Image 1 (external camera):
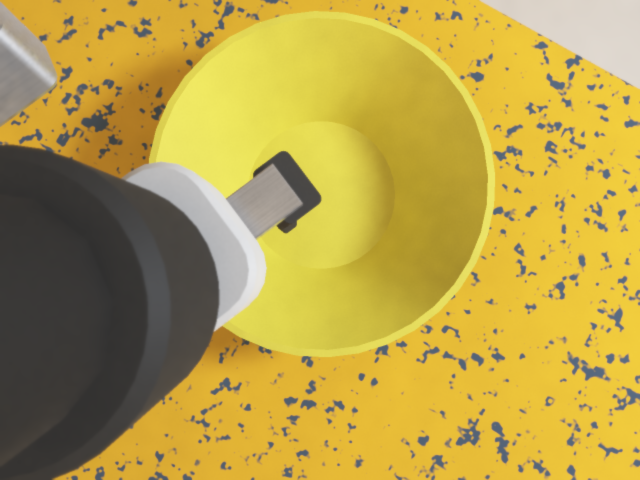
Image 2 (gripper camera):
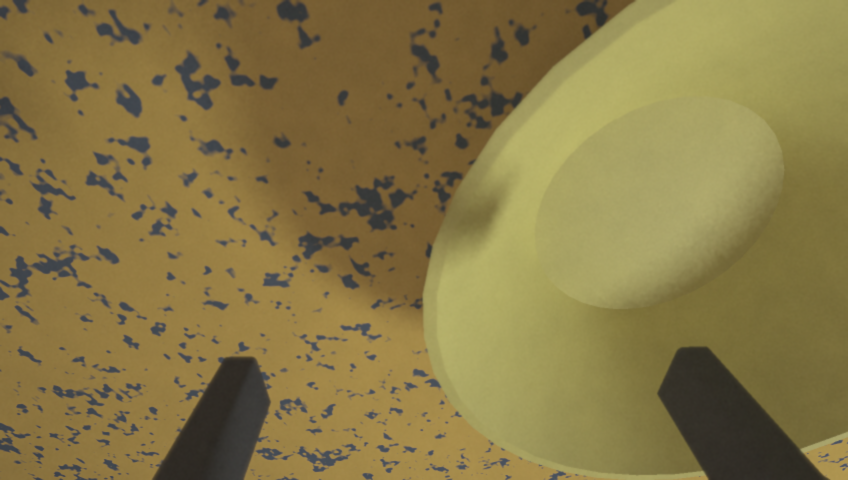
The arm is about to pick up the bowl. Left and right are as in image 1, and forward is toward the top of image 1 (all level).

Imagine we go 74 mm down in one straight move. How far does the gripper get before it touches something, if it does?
About 65 mm
